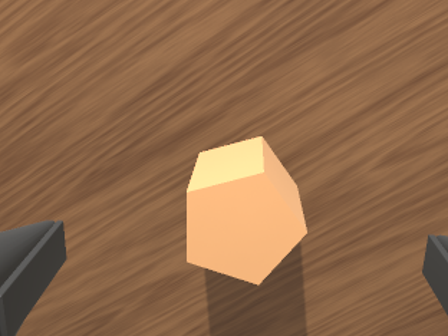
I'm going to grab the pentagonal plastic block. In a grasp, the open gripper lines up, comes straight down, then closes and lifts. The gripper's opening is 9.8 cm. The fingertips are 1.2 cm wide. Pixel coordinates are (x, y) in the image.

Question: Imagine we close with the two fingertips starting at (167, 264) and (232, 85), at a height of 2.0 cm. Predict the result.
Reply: It's held firmly, and lifts cleanly.
